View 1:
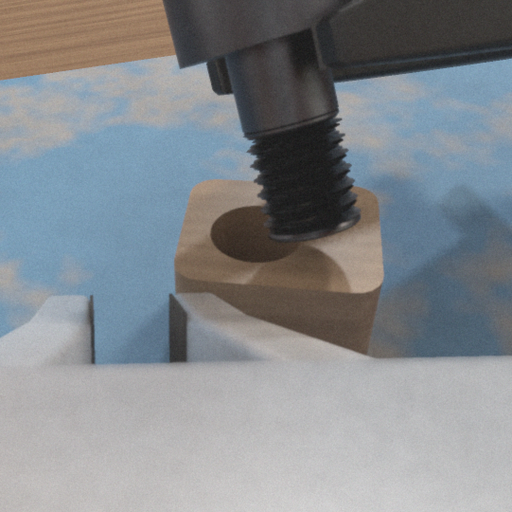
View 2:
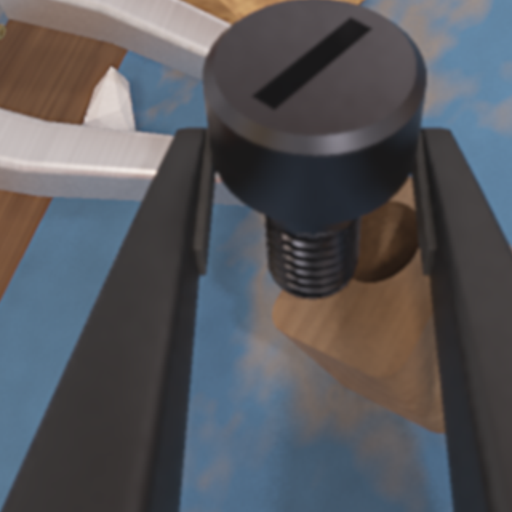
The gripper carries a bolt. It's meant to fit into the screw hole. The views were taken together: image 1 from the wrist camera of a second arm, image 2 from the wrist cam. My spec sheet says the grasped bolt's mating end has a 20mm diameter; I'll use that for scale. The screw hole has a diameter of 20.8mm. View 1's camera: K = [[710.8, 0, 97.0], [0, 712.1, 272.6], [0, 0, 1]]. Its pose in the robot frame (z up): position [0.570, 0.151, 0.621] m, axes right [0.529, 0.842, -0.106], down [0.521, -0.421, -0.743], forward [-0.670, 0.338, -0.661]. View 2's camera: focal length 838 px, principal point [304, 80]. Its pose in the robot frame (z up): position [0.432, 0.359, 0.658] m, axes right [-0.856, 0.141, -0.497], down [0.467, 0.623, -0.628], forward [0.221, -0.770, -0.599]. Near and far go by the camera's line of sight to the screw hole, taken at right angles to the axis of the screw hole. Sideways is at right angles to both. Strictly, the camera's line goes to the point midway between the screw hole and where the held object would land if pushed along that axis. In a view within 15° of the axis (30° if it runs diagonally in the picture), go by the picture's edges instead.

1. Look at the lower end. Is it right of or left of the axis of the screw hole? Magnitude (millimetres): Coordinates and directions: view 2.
Left, 13.9 mm

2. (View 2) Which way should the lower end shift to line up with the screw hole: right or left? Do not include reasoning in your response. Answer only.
Right

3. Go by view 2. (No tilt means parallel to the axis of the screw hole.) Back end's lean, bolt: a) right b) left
a

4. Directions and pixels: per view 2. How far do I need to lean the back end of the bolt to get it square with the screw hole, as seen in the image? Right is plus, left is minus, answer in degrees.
-24.5°

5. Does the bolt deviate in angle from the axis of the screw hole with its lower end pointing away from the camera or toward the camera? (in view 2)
Away

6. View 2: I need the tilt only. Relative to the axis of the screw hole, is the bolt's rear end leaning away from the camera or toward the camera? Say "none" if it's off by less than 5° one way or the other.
Toward

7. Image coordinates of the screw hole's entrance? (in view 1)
[256, 233]

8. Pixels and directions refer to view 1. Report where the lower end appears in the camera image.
[314, 228]

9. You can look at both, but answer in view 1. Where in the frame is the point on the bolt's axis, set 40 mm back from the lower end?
[271, 37]

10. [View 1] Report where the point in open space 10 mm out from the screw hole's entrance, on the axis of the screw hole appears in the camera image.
[257, 197]

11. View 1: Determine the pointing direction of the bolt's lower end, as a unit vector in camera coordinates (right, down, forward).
[0.28, 0.94, 0.22]

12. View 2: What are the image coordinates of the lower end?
[312, 262]

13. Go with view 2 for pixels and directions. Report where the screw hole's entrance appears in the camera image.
[379, 240]

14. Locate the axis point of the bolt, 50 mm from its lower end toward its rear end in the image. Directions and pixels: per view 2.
[314, 99]

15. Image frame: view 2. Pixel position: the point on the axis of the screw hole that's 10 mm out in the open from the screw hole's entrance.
[358, 217]

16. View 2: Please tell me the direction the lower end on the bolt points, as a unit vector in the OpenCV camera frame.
[0.00, 0.72, 0.69]

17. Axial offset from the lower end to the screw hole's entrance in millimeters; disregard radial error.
7.7 mm

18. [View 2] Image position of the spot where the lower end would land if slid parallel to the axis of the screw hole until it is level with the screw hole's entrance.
[329, 279]

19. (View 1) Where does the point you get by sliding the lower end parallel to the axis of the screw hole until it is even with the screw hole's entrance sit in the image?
[310, 256]

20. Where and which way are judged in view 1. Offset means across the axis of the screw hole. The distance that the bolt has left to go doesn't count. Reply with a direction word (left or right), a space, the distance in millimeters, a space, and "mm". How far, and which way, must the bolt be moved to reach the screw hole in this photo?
left 12.3 mm

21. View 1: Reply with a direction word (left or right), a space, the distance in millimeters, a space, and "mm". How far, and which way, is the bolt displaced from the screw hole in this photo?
right 12.3 mm
